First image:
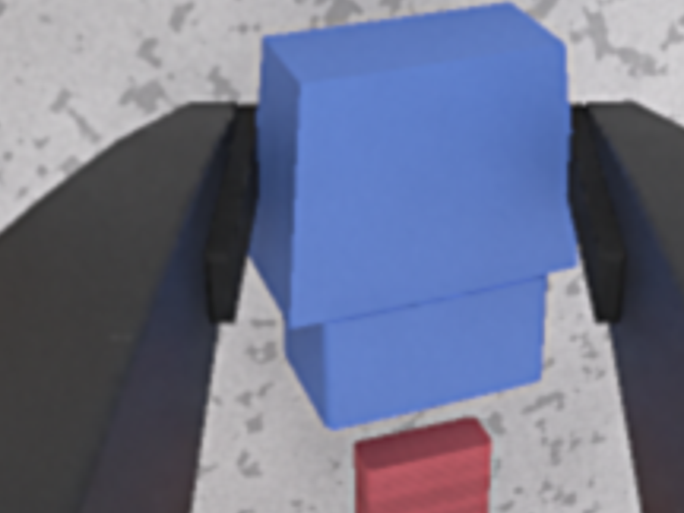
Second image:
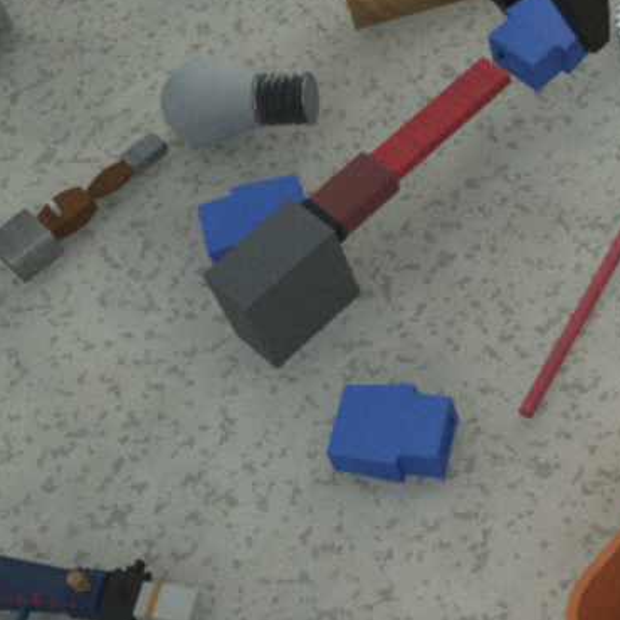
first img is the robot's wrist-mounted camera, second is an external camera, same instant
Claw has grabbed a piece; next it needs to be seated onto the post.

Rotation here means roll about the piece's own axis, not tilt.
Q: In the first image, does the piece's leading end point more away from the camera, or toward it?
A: Away

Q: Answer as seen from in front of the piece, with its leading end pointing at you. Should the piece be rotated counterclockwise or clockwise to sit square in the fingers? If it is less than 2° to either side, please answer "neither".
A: Counterclockwise

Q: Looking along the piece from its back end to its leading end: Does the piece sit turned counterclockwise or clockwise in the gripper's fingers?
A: Counterclockwise
